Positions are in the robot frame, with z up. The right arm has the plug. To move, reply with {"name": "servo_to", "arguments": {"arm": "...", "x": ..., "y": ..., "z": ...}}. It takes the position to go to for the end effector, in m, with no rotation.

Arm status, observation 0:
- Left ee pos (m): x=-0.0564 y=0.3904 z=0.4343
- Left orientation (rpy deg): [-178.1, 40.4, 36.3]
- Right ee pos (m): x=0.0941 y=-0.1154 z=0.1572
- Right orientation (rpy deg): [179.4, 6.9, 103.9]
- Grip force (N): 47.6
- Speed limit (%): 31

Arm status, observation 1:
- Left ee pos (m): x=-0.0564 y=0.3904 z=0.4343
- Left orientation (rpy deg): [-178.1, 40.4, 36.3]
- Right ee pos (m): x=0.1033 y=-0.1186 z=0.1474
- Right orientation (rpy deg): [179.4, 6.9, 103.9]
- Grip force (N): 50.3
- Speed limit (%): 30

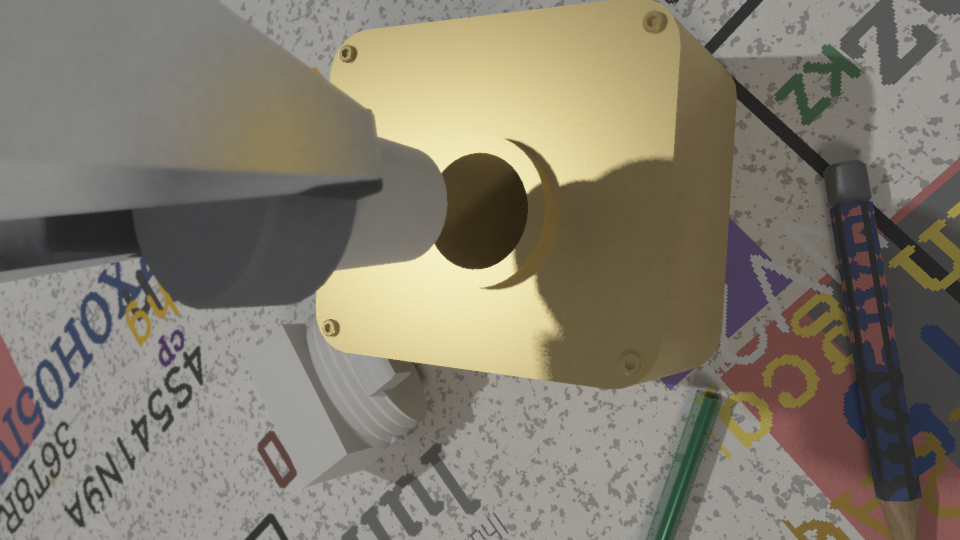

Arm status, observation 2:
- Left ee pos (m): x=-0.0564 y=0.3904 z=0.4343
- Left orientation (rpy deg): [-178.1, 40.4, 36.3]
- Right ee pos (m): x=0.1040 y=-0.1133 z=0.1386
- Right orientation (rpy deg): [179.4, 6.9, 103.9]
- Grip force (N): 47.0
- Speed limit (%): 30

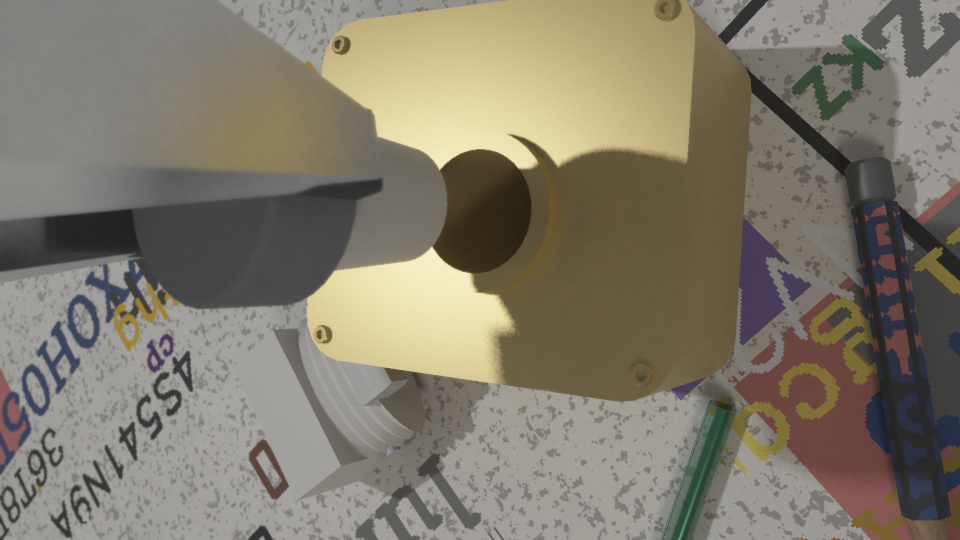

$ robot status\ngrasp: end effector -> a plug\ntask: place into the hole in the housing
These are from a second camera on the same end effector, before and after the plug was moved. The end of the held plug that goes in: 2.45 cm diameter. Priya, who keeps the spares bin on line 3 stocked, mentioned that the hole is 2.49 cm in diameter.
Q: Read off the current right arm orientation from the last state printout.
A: [179.4, 6.9, 103.9]

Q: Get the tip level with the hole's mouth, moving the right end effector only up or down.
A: {"name": "servo_to", "arguments": {"arm": "right", "x": 0.1040, "y": -0.1133, "z": 0.1186}}
